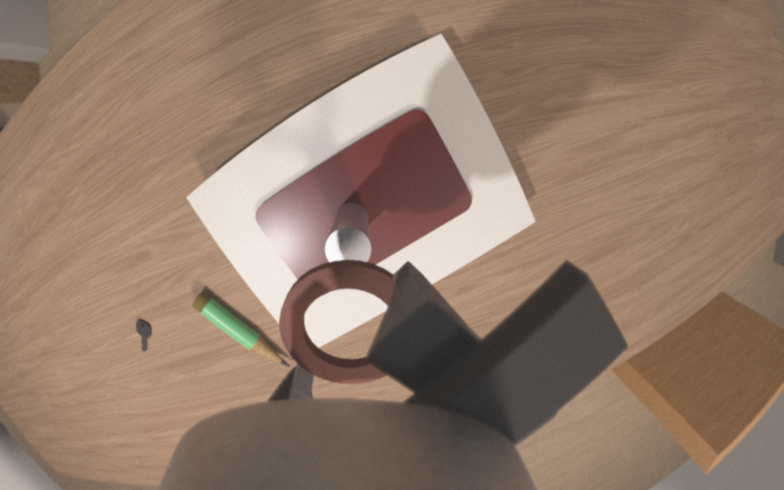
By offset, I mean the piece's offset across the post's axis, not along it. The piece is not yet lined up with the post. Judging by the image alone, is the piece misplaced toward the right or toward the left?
Toward the right
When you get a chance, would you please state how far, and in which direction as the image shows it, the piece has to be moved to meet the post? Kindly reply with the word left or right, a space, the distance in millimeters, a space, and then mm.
left 2.2 mm
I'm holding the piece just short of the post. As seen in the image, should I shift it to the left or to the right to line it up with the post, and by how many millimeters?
To the left, 2.2 mm
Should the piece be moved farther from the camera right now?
No
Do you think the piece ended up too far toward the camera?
No
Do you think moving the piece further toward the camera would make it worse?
No
